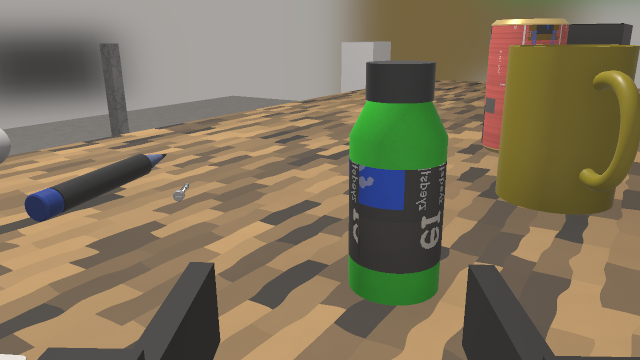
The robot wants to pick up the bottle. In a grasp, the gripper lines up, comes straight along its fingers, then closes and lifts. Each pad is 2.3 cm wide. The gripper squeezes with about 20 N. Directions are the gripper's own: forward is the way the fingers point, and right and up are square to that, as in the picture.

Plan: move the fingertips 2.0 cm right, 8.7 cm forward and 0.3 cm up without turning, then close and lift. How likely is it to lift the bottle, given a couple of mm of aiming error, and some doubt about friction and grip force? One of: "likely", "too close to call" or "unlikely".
too close to call

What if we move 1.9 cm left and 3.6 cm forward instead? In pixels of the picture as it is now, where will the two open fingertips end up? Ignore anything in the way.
(189, 243) and (379, 244)

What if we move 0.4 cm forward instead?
(222, 292) and (460, 295)
